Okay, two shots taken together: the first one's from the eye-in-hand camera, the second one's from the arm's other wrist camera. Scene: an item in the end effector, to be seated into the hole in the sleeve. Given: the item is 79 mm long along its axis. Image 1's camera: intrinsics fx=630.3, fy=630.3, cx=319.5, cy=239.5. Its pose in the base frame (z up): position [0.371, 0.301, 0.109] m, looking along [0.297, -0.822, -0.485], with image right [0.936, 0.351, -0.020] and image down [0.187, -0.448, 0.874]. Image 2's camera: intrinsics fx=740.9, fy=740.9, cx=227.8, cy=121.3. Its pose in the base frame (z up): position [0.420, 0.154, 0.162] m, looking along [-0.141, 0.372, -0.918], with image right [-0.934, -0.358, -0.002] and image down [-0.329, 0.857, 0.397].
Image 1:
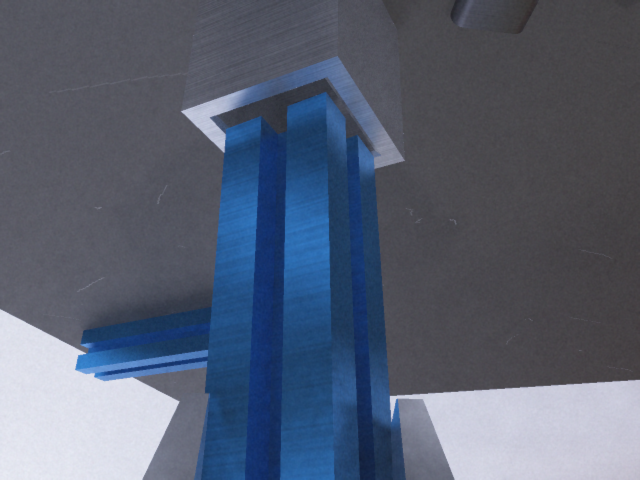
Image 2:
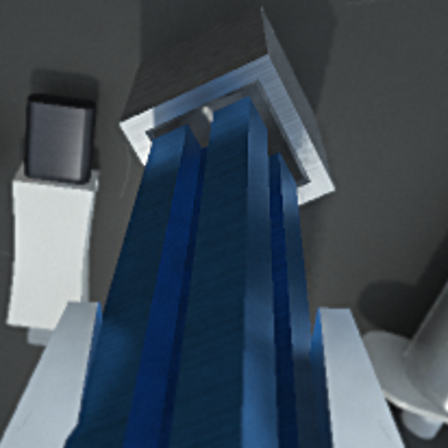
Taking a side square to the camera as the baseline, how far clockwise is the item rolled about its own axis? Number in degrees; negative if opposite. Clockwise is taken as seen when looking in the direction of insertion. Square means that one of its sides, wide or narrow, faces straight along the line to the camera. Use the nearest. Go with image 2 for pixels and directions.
-31.3

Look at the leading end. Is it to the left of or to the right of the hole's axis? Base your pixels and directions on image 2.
left

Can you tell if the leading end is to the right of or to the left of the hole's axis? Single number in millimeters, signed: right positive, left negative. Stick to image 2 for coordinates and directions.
-1

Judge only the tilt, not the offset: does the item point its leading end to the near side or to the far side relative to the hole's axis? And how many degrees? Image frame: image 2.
0.9 degrees to the near side

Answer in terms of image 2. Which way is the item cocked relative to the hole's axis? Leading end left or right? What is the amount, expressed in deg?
1.8 degrees right

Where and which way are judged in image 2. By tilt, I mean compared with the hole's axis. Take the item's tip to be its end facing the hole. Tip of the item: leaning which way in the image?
Right

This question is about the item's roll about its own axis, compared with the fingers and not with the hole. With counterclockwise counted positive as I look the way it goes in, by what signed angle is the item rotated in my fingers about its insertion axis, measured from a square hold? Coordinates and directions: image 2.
28.8°

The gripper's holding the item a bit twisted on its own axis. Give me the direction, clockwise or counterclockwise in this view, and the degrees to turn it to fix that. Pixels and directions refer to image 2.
Clockwise, 28.8°

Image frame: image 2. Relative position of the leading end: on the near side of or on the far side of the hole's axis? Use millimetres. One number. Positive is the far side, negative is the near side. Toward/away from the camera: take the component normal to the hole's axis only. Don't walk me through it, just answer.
0
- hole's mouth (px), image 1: (298, 137)
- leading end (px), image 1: (302, 143)
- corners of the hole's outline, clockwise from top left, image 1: (216, 119), (324, 82), (375, 154), (277, 181)
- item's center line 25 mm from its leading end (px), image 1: (301, 263)
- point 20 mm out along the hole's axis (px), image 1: (294, 230)
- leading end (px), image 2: (225, 161)
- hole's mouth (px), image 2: (229, 157)
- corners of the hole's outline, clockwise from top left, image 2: (151, 133), (256, 85), (304, 180), (204, 223)
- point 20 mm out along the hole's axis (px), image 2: (229, 210)
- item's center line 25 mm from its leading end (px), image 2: (219, 235)
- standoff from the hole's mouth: 2 mm
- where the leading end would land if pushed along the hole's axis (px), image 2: (225, 158)
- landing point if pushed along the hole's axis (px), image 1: (302, 136)
